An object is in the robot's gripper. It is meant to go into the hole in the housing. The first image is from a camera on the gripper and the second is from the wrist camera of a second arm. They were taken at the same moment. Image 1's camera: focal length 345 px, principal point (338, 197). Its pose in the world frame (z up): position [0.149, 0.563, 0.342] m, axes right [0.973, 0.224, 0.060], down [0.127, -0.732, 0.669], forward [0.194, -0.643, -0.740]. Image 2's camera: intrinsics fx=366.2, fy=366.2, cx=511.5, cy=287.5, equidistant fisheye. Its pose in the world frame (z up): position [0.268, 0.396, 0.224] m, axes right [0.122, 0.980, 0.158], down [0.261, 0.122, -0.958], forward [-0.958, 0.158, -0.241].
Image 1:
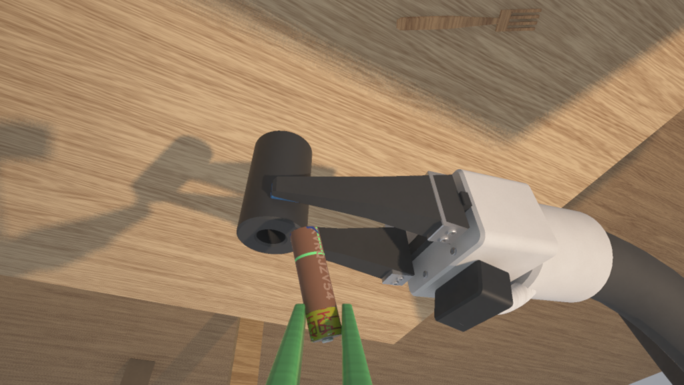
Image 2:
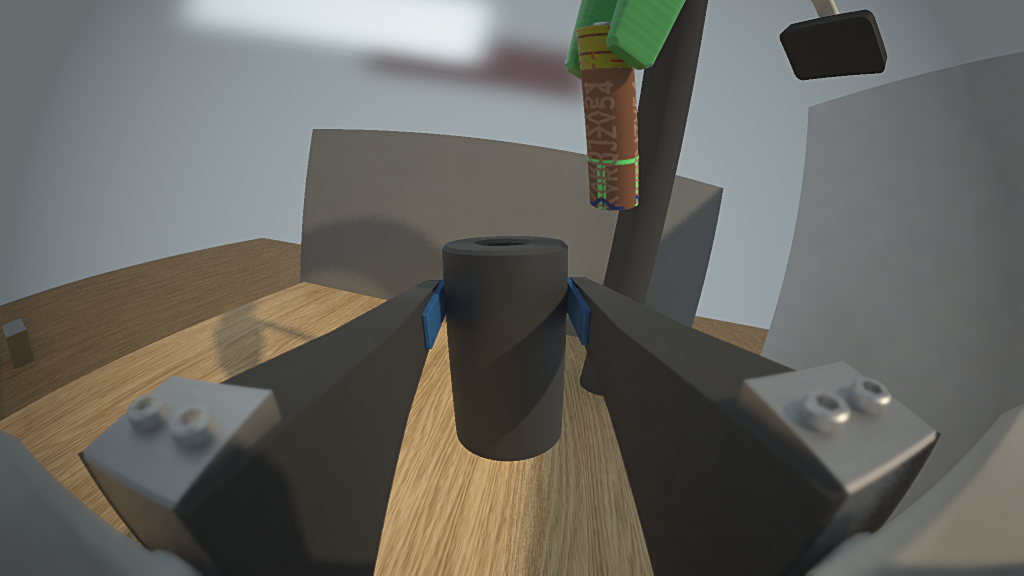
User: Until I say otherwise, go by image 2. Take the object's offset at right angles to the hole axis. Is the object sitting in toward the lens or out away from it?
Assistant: in
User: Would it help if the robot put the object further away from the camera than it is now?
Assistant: Yes
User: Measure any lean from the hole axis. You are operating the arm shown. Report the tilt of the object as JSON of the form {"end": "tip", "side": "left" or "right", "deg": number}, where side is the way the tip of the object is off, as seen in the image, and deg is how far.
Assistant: {"end": "tip", "side": "right", "deg": 4}
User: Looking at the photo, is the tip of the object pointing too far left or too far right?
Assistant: It's pointing too far right.
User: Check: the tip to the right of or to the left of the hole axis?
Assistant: Right
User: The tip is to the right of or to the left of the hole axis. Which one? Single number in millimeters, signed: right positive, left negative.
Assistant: +34
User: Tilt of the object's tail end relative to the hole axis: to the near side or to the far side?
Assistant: Near side
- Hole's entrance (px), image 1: (270, 238)
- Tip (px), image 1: (304, 231)
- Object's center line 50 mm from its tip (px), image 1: (327, 338)
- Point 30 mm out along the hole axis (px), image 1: (263, 287)
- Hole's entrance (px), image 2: (503, 242)
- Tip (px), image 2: (614, 203)
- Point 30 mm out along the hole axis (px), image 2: (501, 147)
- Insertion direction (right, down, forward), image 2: [0.02, 0.97, 0.24]
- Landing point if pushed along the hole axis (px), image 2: (613, 246)
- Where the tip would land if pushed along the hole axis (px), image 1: (305, 210)
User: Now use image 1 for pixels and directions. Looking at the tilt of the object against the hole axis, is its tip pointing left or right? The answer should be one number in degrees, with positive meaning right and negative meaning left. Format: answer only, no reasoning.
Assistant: -16
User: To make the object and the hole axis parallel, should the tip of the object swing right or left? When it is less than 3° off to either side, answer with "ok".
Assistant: Right
